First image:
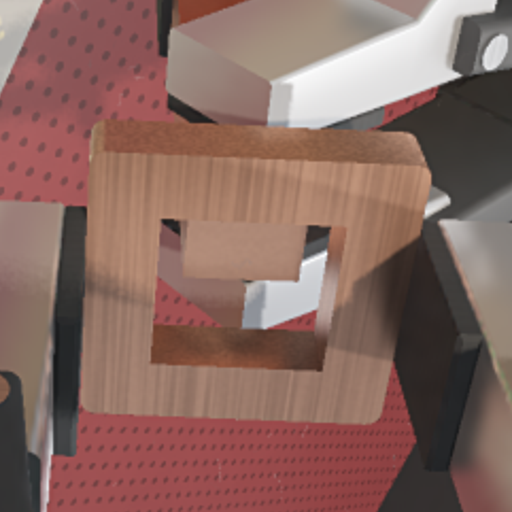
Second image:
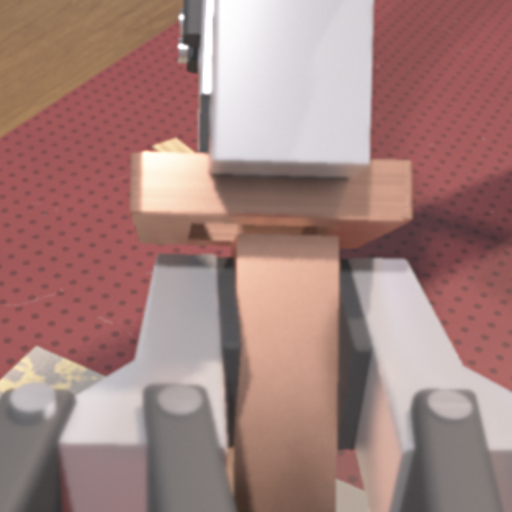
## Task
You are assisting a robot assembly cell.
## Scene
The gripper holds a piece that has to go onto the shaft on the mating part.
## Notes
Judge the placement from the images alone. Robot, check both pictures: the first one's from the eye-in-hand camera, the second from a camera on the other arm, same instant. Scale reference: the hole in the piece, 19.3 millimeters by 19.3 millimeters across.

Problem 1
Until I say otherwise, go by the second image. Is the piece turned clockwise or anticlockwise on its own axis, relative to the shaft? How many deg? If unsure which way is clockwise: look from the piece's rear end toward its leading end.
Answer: 0°

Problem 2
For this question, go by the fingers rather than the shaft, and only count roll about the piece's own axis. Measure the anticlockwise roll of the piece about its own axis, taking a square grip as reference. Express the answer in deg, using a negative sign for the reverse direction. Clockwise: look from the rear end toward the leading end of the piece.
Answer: 0

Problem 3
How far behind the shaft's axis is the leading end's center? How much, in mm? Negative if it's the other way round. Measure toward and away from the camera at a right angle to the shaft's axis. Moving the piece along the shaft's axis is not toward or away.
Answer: 0.2
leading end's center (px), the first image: (239, 259)
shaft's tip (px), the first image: (246, 231)
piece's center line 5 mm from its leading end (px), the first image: (243, 285)
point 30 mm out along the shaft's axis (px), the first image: (273, 413)
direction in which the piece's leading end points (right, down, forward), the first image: [0.02, -0.53, 0.85]
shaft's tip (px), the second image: (282, 240)
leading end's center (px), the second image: (258, 233)
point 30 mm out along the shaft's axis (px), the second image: (285, 28)
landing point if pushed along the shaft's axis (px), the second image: (258, 240)
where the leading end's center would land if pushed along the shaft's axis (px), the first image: (239, 254)
